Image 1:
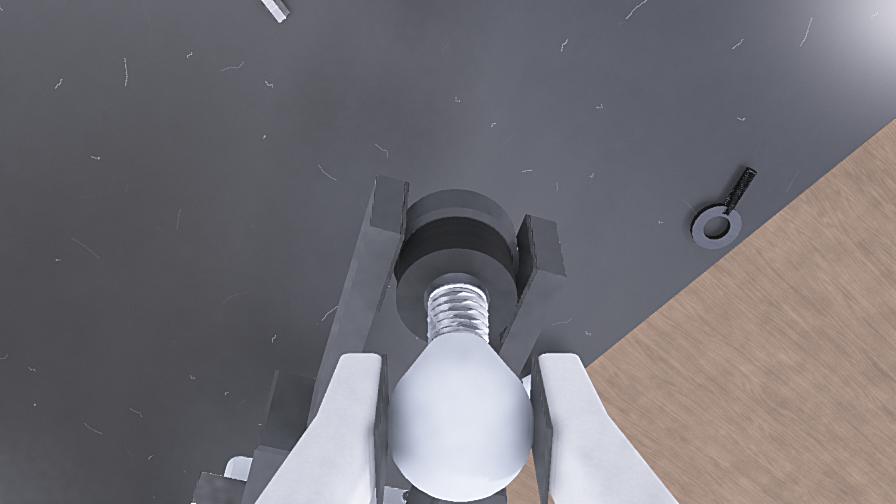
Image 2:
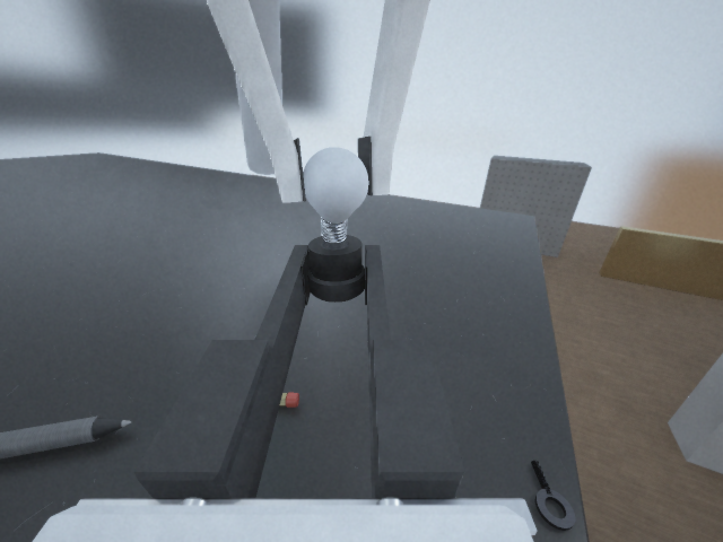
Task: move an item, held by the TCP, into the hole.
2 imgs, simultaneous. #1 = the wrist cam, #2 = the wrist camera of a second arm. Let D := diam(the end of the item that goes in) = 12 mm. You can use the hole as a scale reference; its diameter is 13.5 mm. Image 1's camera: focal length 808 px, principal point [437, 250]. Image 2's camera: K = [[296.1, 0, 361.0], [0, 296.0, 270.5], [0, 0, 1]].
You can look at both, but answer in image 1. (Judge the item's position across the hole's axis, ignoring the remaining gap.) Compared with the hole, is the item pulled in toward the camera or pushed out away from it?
Pulled in

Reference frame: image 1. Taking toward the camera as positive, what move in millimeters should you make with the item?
-2.4 mm

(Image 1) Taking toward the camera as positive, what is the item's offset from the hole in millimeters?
2.4 mm

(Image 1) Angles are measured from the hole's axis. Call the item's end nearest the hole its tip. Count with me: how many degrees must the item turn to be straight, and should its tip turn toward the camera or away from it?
19.0 degrees, away from the camera.
